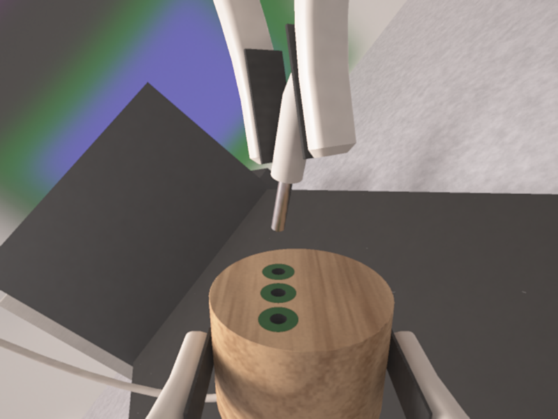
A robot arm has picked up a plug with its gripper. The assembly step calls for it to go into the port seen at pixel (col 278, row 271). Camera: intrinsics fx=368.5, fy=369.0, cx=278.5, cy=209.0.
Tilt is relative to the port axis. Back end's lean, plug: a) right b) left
a

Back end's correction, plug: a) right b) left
b

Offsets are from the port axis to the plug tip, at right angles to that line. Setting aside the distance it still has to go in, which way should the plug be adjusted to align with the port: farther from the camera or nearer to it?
Nearer

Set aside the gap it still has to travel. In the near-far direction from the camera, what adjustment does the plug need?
Move it nearer the camera.

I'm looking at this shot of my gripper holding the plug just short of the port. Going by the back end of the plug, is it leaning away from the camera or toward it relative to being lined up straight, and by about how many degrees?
Toward the camera, 11°

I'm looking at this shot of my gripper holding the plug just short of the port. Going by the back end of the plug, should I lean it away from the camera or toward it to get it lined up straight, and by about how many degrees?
Away from the camera, 11°

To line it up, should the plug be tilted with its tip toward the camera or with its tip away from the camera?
Tilt it 11° with its tip toward the camera.
